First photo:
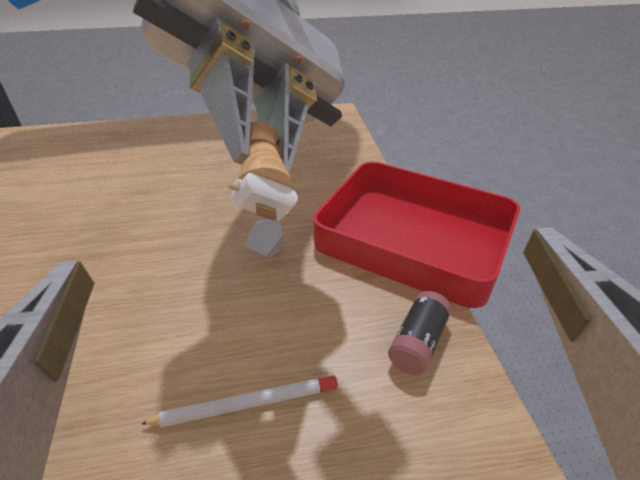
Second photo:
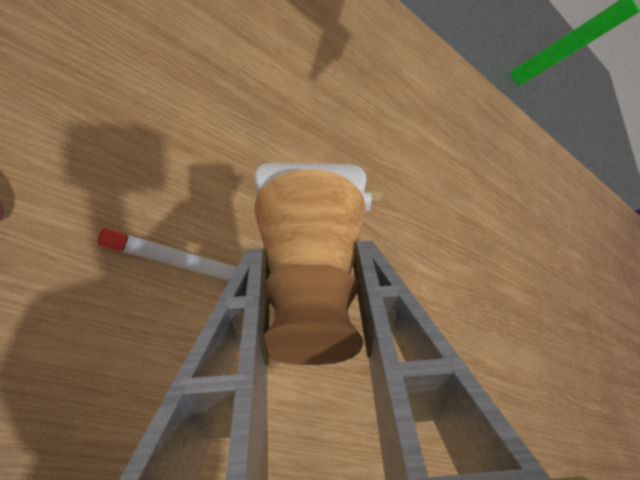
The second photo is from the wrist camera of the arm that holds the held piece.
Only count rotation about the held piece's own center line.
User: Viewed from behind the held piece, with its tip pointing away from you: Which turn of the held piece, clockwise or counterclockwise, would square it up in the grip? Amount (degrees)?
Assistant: Counterclockwise, 4°
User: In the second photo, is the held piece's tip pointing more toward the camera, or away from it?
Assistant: Away
